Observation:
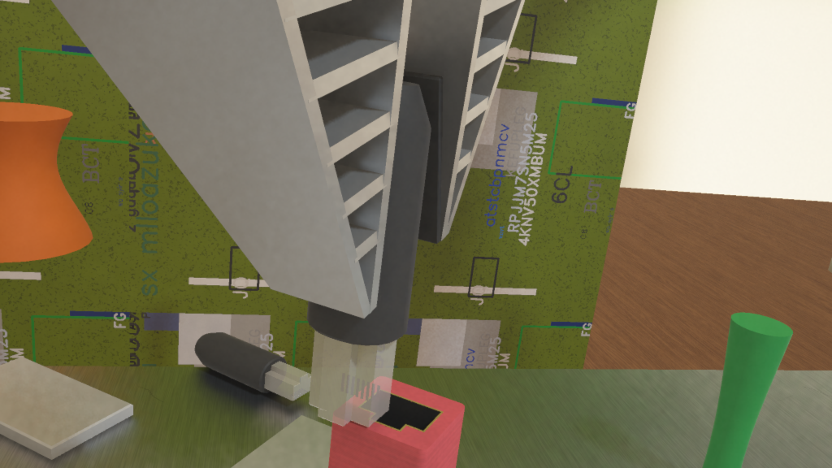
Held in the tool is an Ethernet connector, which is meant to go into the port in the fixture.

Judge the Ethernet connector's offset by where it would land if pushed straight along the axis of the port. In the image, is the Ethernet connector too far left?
Yes
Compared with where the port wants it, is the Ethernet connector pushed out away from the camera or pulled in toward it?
Pulled in
